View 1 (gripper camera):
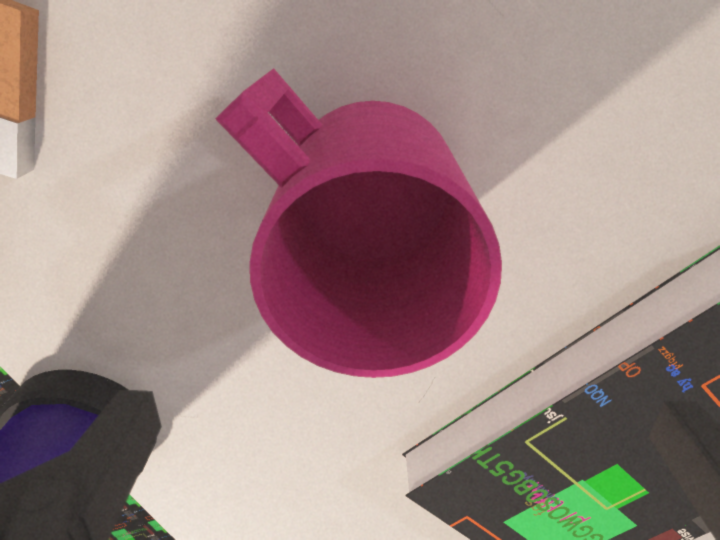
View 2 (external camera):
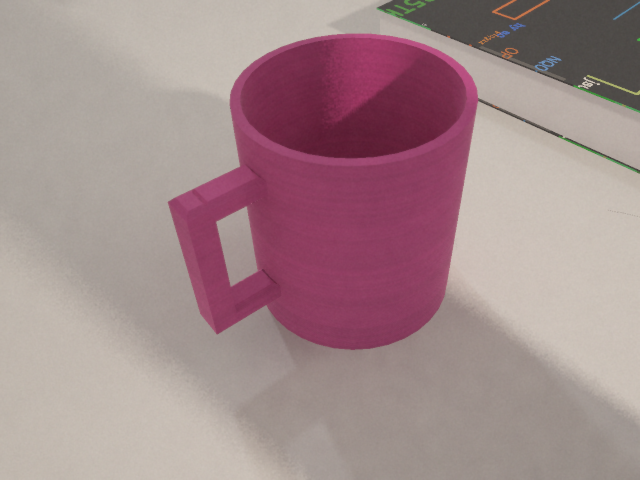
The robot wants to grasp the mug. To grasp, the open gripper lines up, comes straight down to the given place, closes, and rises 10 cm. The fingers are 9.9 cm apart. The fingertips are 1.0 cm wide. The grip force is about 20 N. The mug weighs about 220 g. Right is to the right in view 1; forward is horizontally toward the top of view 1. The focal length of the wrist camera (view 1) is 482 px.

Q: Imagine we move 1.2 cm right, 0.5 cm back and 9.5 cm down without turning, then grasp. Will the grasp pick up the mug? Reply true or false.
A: false

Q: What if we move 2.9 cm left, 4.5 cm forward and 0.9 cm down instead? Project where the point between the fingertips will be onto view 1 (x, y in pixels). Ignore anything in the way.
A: [242, 179]
